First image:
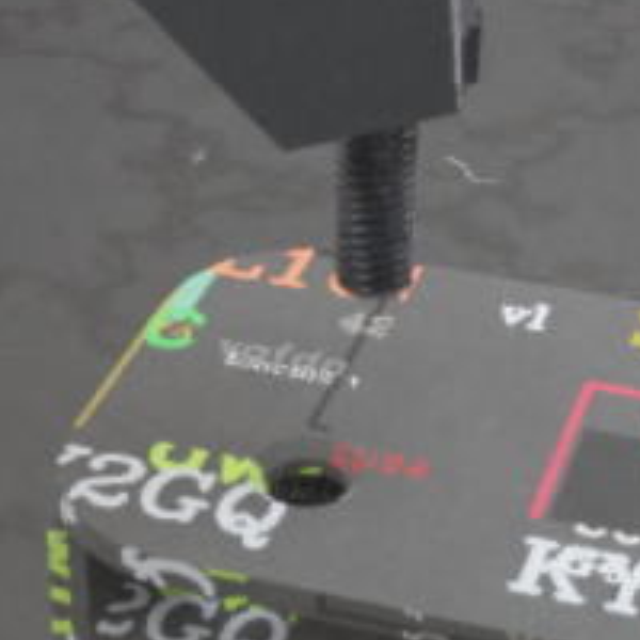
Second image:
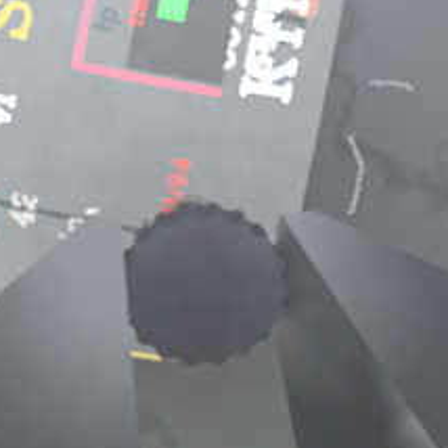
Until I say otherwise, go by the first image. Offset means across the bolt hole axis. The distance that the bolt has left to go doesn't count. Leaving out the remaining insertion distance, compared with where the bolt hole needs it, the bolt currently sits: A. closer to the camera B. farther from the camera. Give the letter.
B

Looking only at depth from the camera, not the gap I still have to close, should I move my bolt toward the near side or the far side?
Toward the near side.

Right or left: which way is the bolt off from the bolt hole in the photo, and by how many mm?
Right, 5 mm

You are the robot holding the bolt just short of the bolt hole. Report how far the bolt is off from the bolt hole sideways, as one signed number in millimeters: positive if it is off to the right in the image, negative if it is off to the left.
+5 mm
